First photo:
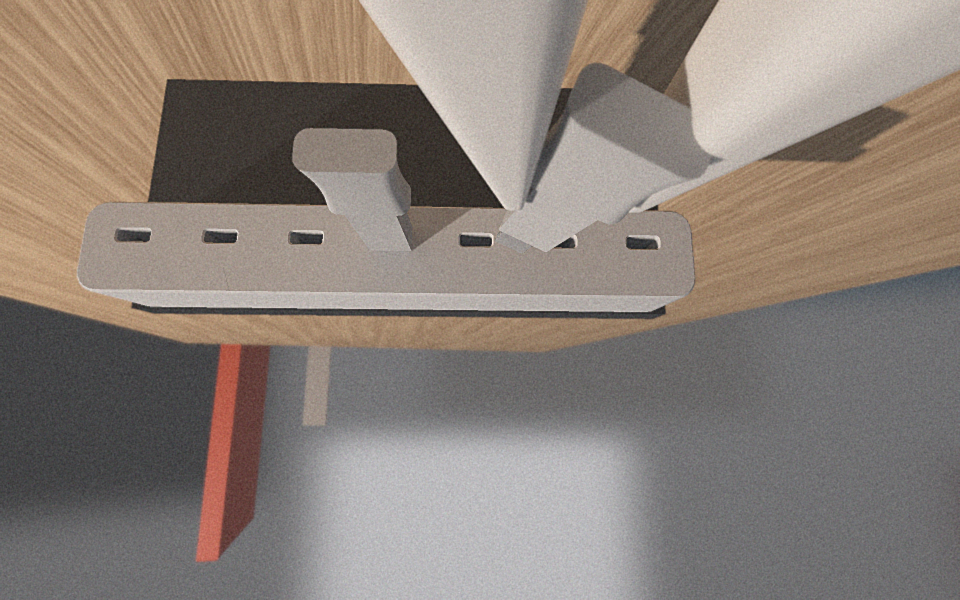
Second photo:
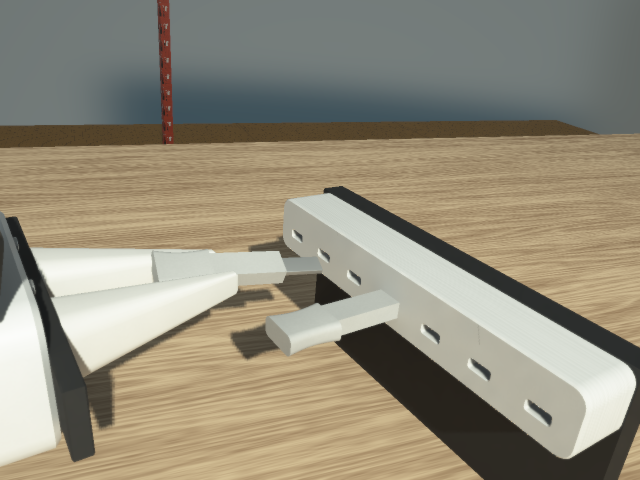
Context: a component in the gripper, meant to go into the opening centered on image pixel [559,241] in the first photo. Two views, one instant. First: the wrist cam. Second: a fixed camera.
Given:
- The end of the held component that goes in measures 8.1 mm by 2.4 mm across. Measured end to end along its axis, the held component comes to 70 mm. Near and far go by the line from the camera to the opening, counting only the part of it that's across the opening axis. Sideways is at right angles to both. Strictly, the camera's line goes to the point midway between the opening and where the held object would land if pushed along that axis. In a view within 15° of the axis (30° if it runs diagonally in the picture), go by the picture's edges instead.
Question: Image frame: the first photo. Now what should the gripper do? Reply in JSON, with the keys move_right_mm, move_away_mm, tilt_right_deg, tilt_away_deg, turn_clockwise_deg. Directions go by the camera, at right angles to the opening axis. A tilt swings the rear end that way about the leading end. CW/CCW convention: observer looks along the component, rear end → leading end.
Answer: {"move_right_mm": 12.1, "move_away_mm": 10.7, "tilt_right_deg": -10, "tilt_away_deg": 1, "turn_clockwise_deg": -22}
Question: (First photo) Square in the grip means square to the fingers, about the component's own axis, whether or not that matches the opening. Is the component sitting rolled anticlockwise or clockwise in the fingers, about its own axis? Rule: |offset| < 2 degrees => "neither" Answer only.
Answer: clockwise
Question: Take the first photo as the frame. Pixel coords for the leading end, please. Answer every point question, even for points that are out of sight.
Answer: (510, 243)
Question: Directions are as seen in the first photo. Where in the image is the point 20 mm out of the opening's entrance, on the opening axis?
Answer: (574, 216)
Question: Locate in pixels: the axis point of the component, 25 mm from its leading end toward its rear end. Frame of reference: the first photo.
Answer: (537, 218)
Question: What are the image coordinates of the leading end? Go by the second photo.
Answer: (319, 264)
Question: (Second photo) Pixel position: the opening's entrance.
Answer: (323, 255)
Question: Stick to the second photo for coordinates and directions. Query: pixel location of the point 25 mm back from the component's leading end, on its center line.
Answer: (265, 267)
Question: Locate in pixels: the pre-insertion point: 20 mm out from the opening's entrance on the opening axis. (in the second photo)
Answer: (286, 263)
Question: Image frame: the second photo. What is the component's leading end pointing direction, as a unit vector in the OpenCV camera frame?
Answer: [0.90, -0.02, 0.44]
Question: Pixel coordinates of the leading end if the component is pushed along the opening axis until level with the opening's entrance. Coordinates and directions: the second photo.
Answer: (343, 259)
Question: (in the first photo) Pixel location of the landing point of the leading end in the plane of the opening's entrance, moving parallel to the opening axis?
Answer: (506, 257)
